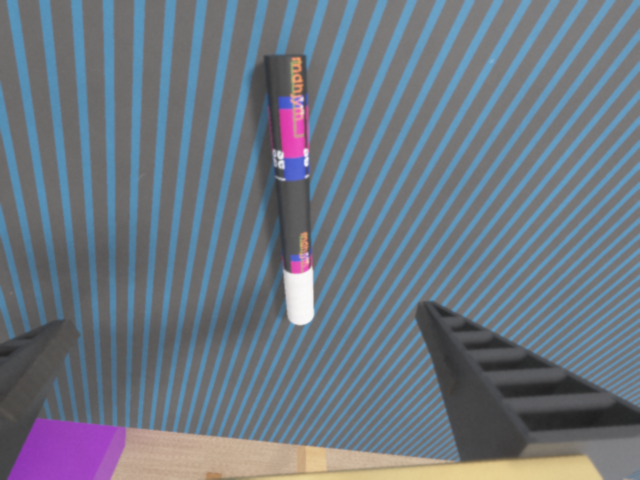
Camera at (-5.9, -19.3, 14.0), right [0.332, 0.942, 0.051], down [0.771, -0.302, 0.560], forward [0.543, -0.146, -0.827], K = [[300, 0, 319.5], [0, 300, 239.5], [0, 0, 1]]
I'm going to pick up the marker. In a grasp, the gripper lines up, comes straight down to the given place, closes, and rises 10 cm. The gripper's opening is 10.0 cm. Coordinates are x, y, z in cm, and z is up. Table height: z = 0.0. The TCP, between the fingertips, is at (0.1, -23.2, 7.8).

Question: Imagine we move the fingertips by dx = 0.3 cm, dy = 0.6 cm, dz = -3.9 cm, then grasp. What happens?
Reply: The fingers miss it, and close on air.

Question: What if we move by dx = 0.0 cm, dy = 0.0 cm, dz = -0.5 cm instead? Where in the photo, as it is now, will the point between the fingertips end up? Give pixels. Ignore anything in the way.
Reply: (251, 306)

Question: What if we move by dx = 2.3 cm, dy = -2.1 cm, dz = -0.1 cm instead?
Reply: (225, 370)

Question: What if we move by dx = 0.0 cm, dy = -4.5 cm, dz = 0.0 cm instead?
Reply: (122, 355)

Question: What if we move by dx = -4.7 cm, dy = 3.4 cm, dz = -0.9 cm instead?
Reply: (295, 111)
